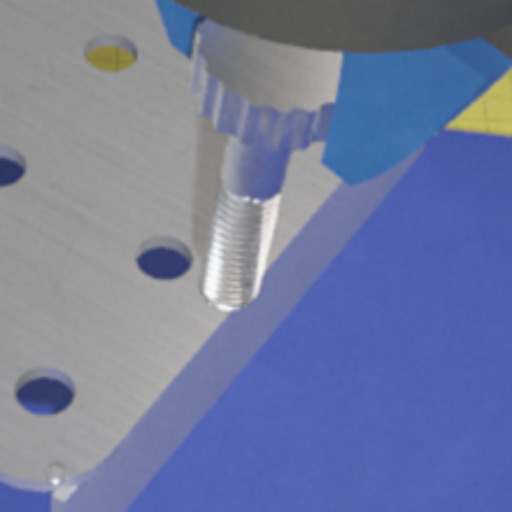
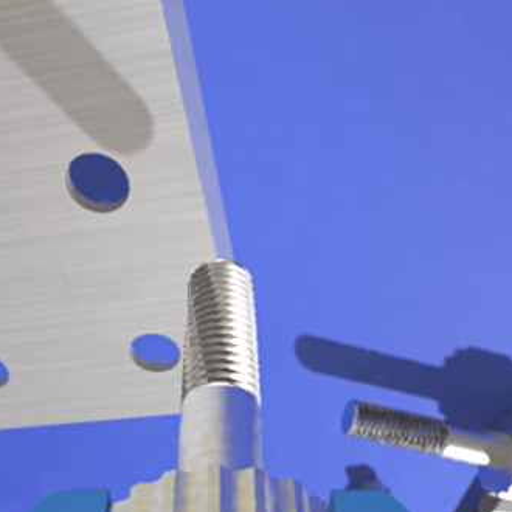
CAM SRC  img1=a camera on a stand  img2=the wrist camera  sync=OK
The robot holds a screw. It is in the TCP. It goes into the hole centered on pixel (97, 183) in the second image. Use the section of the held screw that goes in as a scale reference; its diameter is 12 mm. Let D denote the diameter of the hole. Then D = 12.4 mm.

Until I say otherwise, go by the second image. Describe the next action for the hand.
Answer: Swing the screw's back end 3° to the left, pivoting on its leading end. Move the screw 26 mm to the left and 3 mm nearer to the camera. Then guide it straight in.
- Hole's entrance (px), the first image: (163, 257)
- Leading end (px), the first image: (227, 287)
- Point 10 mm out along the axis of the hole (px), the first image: (167, 225)
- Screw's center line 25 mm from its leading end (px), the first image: (247, 200)
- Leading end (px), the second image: (220, 284)
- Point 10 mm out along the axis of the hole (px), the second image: (87, 211)
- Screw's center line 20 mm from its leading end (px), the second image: (220, 359)
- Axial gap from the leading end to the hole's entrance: 18 mm
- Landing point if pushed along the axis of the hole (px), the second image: (224, 229)
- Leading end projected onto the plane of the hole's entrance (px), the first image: (217, 346)
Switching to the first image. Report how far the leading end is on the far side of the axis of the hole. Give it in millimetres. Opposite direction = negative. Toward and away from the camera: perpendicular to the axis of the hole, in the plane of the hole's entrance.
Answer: -22
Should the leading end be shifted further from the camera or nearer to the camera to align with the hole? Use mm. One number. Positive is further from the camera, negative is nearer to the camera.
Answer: 22
